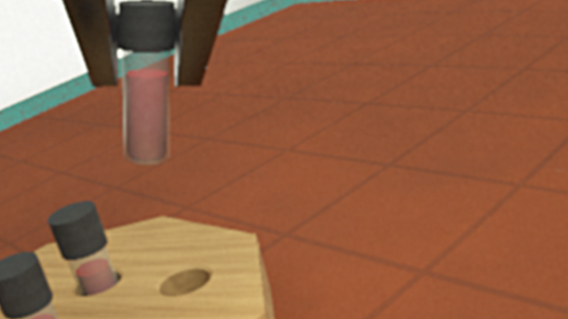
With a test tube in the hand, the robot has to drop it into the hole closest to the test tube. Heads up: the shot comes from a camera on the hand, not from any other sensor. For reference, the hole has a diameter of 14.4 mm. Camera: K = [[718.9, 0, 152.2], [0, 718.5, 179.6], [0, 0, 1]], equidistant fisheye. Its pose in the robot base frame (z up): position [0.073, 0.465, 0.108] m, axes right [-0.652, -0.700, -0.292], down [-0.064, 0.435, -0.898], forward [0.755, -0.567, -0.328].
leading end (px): x=146, y=158
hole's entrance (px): x=183, y=280
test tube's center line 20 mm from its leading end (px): x=146, y=82
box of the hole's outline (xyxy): [158, 266, 209, 294]
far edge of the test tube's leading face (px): x=145, y=152
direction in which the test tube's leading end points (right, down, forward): [0.00, 0.94, 0.35]
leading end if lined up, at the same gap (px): x=146, y=164
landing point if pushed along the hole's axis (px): x=183, y=272
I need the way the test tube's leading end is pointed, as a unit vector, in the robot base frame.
[0.21, 0.21, -0.96]
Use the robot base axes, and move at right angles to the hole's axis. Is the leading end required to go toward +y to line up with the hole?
yes
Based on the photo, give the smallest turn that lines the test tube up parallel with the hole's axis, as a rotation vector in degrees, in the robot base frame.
[-12, 12, 0]
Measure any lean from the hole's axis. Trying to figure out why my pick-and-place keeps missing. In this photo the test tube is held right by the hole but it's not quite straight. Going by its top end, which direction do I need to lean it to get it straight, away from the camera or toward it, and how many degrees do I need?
Away from the camera, 3°
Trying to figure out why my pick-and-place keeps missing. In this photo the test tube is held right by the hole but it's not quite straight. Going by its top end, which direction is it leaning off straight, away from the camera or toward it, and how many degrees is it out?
Toward the camera, 3°
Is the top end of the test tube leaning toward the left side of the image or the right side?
Right side
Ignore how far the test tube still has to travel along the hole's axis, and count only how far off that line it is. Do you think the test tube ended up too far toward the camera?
No
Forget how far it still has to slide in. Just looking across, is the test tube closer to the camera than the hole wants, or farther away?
farther away
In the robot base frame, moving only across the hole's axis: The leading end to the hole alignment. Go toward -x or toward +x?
-x
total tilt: 17°
